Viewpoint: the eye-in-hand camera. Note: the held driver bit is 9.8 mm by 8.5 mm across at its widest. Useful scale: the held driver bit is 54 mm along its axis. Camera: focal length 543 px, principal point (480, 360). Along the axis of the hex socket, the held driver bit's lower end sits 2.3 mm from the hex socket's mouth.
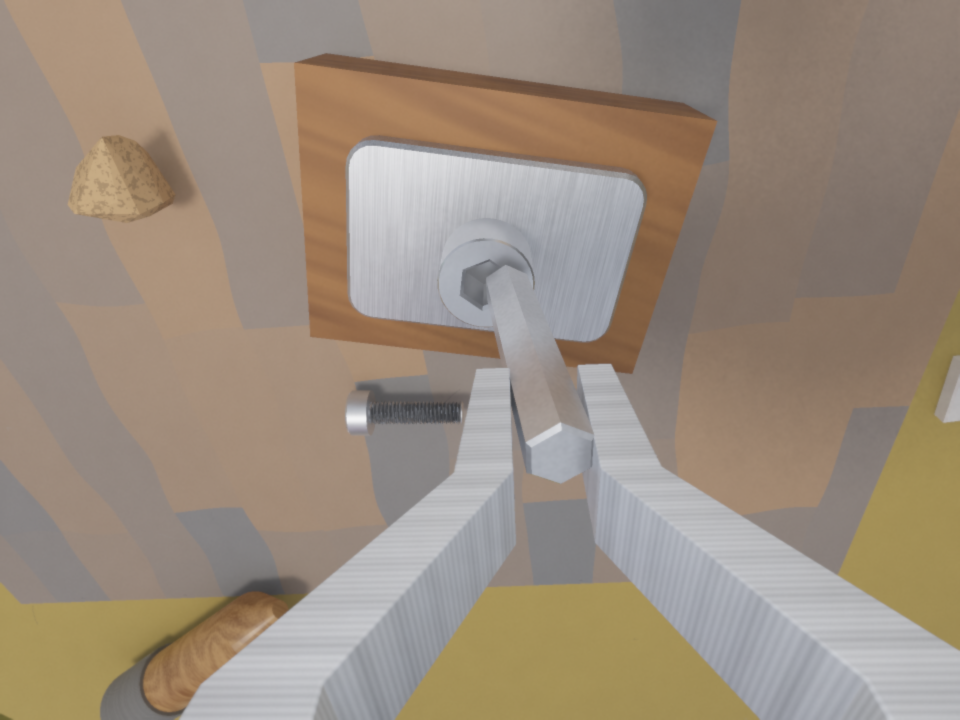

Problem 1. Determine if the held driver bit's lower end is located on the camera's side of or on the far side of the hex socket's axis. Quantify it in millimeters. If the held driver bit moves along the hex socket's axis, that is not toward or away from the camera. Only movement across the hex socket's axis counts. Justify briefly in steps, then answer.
Tip at (506, 286), hex socket at (485, 285)
Gap along the axis ≈ 2.3 mm
Pushed straight in, it lands at (506, 281)
Its miss has a component of 4.3 px towards the camera
Scale that way ≈ 4.3 px/mm
Offset = 4.3 / 4.3 = 1.0 mm
Answer: 1.0 mm to the camera's side
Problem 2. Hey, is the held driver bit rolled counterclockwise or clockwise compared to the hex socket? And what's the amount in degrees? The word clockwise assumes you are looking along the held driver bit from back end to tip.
11° counterclockwise
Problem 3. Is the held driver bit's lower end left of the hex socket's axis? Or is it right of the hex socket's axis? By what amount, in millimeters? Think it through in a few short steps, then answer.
Tip at (506, 286), hex socket at (485, 285)
Gap along the axis ≈ 2.3 mm
Pushed straight in, it lands at (506, 281)
Its miss has a component of 20.4 px right
Scale that way ≈ 4.71 px/mm
Offset = 20.4 / 4.71 = 4.3 mm
Answer: 4.3 mm right
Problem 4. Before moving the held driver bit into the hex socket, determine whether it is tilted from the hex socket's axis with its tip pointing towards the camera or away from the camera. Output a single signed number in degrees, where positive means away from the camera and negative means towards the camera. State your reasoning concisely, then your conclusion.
If it were straight, the held driver bit would be seen about 26° from end-on
It's seen about 24° from end-on
Its back end leans 26 - 24 = 2° towards the camera, so its tip points away from the camera
Answer: 2
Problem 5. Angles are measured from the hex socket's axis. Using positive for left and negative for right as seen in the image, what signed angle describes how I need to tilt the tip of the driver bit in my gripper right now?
-6°
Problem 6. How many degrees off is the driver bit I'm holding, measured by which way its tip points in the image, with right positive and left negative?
-6°
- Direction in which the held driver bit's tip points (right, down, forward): [-0.08, -0.50, 0.86]
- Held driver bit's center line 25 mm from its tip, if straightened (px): (508, 350)
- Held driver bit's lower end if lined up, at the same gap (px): (485, 290)
